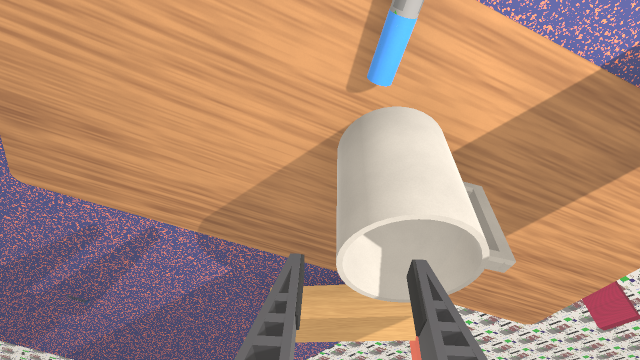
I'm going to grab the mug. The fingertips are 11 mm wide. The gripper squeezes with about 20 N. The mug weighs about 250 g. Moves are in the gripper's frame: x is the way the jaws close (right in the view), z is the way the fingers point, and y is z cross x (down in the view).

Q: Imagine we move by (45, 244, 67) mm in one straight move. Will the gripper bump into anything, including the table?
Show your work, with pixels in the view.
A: Path of the gripper's tip: (356, 265) to (377, 353)
Height above the table: 141 mm to 73 mm
Nothing is in the way.
Answer: No

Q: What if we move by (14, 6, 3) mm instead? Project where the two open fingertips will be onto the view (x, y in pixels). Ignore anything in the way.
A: (342, 267) and (441, 272)

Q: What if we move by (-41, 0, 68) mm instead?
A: (233, 146) and (306, 149)
